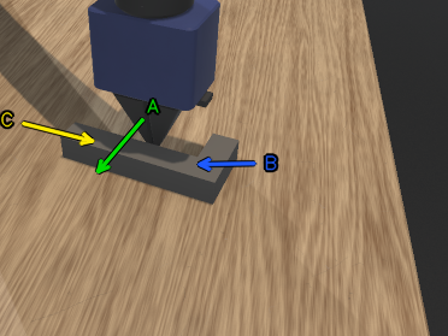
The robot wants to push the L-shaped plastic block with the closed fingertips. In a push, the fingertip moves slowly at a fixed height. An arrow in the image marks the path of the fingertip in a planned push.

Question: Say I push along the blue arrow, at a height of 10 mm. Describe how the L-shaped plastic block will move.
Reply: It slides along with almost no turn.
